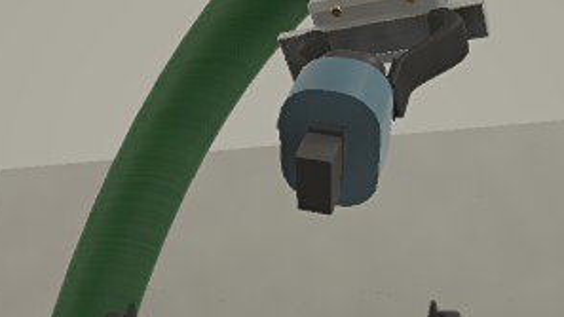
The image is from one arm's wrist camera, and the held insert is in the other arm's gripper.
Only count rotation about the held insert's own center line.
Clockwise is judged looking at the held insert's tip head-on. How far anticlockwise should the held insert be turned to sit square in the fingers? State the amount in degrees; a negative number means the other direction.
18
